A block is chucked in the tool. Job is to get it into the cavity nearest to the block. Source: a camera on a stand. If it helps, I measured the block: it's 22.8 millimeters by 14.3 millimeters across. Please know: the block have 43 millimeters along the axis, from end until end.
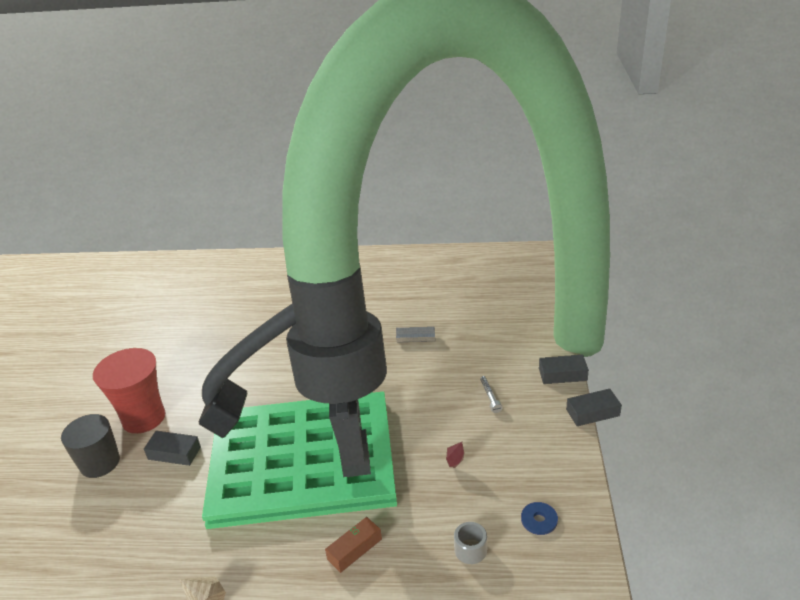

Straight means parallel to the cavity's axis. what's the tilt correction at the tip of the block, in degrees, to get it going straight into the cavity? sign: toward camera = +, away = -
+7°

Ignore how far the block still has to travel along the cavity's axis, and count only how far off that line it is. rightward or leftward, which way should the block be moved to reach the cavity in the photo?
rightward

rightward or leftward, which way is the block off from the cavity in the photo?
leftward

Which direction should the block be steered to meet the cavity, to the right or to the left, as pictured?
It should be steered to the right.
